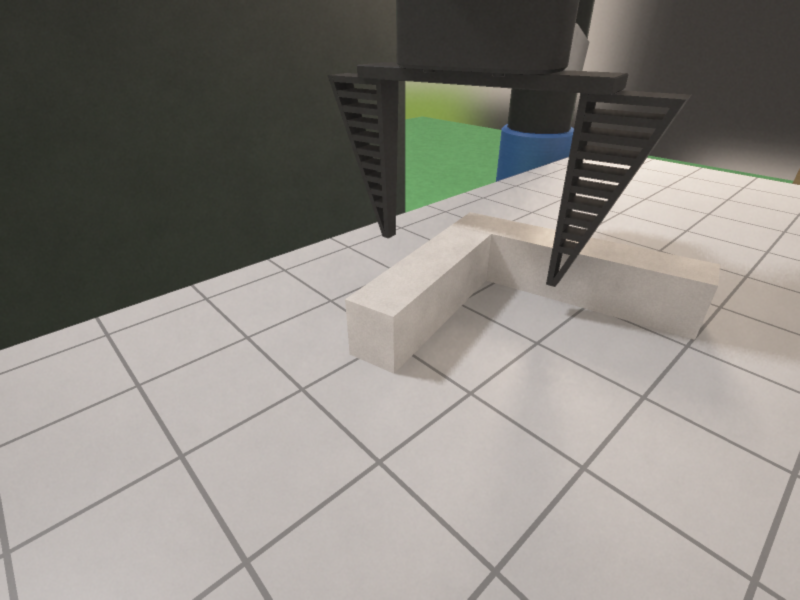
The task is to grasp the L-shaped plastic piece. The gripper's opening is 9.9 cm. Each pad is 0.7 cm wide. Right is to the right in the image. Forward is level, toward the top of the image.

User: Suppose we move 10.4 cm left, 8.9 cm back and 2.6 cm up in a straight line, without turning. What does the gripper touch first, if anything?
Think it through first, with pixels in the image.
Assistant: Path of the gripper's tip: [462, 256] to [210, 302]
Height above the table: 1.7 cm to 4.3 cm
Nothing is in the way.
Answer: Nothing
